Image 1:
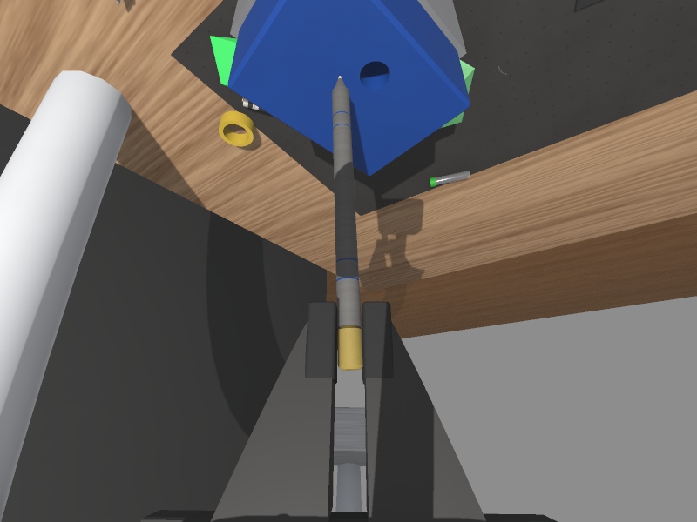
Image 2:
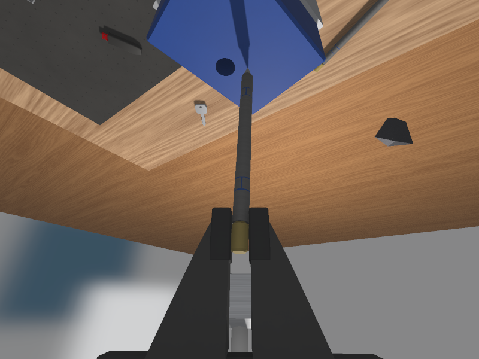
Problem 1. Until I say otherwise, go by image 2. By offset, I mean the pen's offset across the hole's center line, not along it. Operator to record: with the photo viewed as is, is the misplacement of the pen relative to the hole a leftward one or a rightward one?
Rightward

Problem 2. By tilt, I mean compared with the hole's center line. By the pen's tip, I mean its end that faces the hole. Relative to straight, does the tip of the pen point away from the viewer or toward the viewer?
away
